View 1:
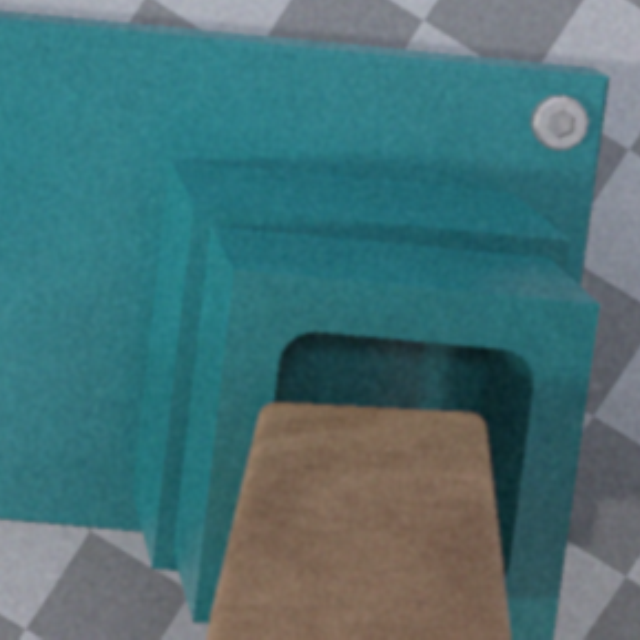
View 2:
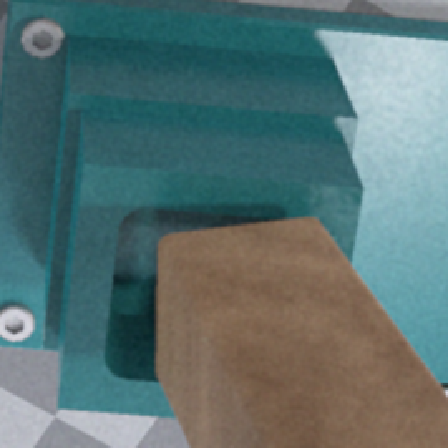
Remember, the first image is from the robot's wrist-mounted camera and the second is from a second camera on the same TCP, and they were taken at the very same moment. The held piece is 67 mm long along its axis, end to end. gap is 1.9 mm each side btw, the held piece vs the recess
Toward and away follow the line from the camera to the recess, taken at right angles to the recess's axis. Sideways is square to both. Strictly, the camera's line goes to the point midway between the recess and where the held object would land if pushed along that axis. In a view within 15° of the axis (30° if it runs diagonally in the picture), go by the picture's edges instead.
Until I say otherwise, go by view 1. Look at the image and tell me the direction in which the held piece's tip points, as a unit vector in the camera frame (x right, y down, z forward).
[0.20, -0.09, 0.98]
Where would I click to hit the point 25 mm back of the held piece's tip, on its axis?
(365, 614)
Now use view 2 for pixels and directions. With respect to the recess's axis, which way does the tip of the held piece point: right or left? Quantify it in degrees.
left, 12 deg
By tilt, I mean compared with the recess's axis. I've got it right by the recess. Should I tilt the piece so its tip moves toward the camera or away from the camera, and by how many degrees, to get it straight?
Tip away from the camera, 4°
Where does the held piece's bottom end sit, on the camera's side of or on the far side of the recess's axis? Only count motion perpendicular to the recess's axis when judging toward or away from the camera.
camera's side
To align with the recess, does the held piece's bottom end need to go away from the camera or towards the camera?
away
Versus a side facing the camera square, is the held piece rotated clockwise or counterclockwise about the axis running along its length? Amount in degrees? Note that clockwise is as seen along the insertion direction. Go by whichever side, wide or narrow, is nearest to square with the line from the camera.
clockwise, 28 deg
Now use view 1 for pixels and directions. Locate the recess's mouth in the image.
(394, 464)
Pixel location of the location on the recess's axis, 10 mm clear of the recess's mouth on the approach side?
(418, 502)
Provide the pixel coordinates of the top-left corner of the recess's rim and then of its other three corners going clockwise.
(282, 328), (538, 352), (505, 598), (252, 575)
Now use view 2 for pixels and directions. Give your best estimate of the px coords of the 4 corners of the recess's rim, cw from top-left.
(121, 205), (316, 222), (289, 392), (101, 377)
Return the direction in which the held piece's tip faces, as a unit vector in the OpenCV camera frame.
[-0.23, -0.33, 0.92]
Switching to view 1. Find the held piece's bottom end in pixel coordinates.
(370, 513)
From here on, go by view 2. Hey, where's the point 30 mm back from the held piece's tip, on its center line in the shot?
(322, 443)
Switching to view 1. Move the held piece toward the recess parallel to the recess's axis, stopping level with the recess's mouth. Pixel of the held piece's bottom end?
(361, 496)
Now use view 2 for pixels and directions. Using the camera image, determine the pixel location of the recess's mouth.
(207, 301)
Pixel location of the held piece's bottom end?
(236, 296)
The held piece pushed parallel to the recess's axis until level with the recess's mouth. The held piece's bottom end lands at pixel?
(232, 278)
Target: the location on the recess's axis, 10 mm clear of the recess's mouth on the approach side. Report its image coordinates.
(213, 343)
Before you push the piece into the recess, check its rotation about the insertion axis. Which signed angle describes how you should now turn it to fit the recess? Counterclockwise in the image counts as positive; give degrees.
-6°
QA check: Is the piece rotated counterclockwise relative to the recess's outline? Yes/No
Yes
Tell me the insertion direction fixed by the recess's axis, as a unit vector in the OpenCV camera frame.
[-0.02, -0.30, 0.95]
